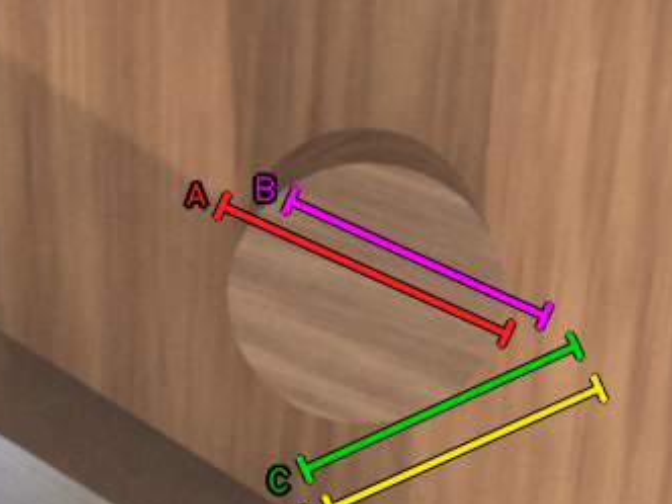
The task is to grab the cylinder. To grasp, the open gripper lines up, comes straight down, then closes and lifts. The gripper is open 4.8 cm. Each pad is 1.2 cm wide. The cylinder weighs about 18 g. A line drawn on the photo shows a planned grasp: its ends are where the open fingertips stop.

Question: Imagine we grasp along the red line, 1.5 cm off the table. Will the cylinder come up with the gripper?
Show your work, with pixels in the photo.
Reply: Open fingertips: (222, 206) and (506, 333)
Way in: clear.
The fingers overlap it by 1.0 cm from their tips.
Width at the pads: 3.9 cm
Once gripped, the pads press on it head-on.
Weight: about 18 g
Center of mass: (364, 270), 0.1 cm horizontally from the middle of where it's gripped
The pads can hold that.
Answer: Yes.
